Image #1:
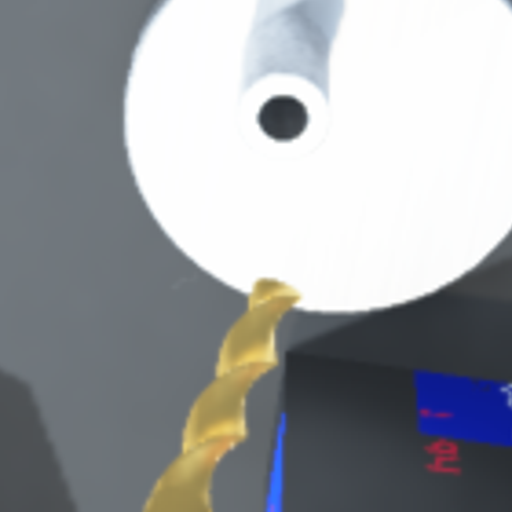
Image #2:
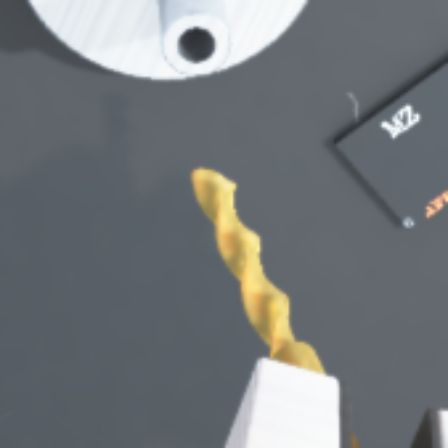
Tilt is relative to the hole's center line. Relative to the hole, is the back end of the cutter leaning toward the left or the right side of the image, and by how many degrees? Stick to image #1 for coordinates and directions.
Toward the left side, 11 degrees
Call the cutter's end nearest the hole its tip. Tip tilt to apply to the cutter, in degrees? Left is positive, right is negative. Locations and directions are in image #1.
+11°
